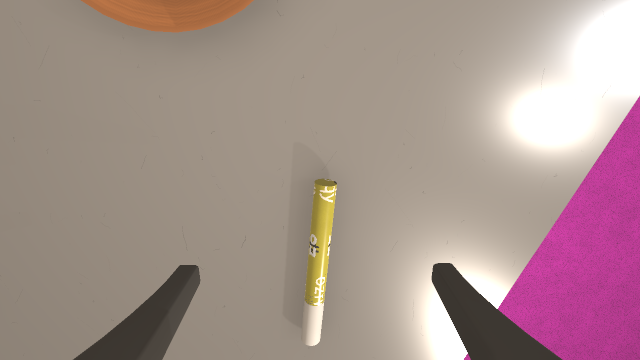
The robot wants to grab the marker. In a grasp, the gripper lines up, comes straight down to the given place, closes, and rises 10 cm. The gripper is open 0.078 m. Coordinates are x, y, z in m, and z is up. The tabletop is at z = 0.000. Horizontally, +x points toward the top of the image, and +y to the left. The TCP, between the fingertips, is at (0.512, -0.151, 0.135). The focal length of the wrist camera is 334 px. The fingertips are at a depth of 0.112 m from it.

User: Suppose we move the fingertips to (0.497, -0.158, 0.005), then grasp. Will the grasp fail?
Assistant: No.

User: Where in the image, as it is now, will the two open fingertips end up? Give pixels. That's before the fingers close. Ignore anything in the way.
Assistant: (271, 183) and (380, 183)
